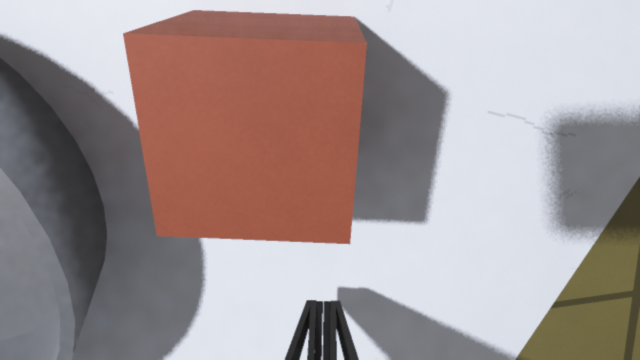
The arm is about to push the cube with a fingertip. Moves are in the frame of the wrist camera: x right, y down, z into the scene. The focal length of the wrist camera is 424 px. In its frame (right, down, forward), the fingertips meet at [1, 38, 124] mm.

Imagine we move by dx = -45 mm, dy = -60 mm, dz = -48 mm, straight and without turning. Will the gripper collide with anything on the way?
Yes

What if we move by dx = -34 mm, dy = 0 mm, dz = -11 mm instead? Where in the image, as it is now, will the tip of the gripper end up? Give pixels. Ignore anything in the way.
[196, 321]
